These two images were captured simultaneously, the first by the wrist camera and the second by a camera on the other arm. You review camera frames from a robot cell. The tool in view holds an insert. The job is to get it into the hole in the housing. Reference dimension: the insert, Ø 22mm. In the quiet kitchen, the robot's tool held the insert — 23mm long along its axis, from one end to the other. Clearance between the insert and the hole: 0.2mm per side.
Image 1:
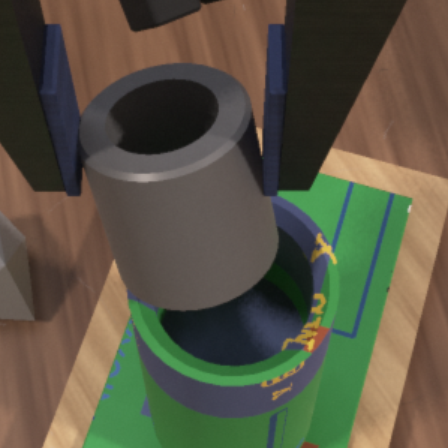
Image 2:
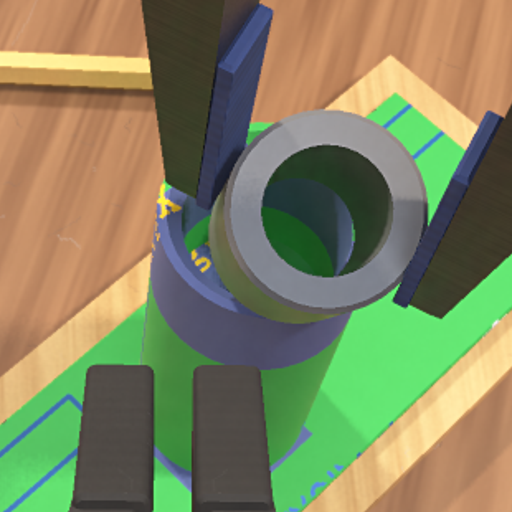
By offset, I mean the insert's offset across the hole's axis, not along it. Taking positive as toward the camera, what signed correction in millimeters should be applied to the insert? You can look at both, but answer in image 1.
+3 mm

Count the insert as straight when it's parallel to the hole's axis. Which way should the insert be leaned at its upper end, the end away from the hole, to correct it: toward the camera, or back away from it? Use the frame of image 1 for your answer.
Toward the camera

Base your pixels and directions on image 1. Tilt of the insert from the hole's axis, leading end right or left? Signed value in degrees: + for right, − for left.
+9

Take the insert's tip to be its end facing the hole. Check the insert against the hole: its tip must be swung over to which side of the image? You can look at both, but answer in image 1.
Left

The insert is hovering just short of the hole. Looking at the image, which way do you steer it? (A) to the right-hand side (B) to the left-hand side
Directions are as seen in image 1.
A
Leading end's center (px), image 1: (197, 247)
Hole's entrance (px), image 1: (233, 282)
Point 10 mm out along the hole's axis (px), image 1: (233, 253)
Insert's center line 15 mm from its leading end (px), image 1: (175, 165)
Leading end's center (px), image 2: (297, 235)
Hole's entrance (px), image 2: (269, 217)
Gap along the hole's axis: 5 mm
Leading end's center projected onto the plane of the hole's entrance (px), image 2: (291, 252)
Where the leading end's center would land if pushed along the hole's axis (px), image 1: (198, 260)

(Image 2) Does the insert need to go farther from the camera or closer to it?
Farther from the camera, by 4 mm.

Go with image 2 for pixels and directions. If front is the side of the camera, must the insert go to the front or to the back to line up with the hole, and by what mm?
To the back, 4 mm.
